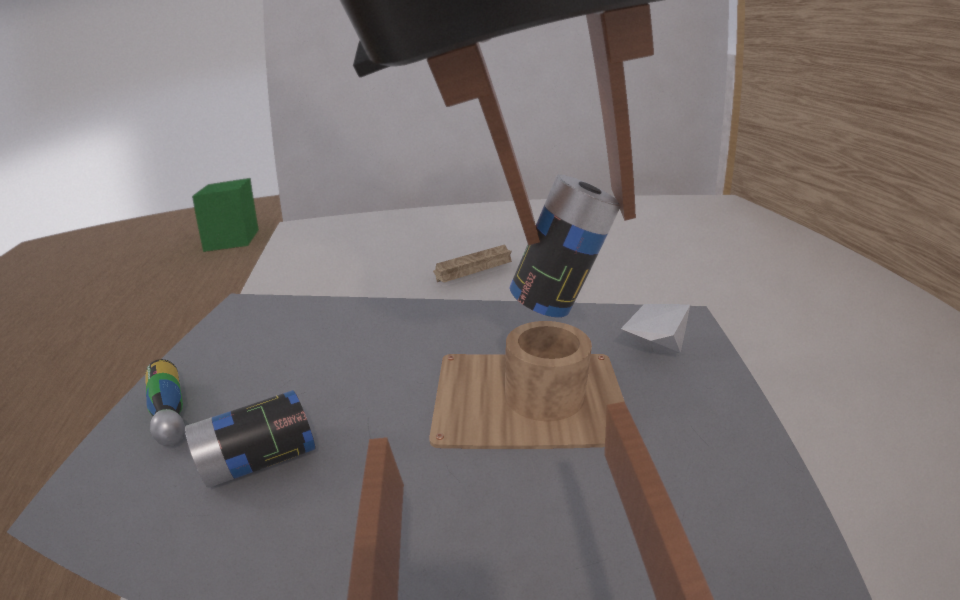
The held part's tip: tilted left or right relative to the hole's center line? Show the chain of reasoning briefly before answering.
Tip at [539, 299]
50 mm back along its center line: [580, 210]
If it were straight, that would be at [543, 202]
The difference has a component of 36.9 px right
At about 2.14 px/mm, that's 36.9 / 2.14 = 17.2 mm
Its upper end leans asin(17.2 / 50) = 20° that way, so its tip points left
Answer: Left
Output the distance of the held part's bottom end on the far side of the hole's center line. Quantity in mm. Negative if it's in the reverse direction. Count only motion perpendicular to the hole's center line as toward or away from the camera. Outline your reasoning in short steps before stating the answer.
Tip at [539, 299], hole at [549, 341]
Gap along the axis ≈ 28.2 mm
Pushed straight in, it lands at [537, 346]
Its miss has a component of 5.5 px toward the camera
Scale that way ≈ 0.98 px/mm
Offset = 5.5 / 0.98 = 5.6 mm
Answer: -5.6
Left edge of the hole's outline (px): [518, 339]
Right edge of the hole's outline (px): [579, 343]
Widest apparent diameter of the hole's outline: 62 px
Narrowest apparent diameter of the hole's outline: 32 px
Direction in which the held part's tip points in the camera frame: [-0.33, 0.83, 0.45]
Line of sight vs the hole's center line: 59°
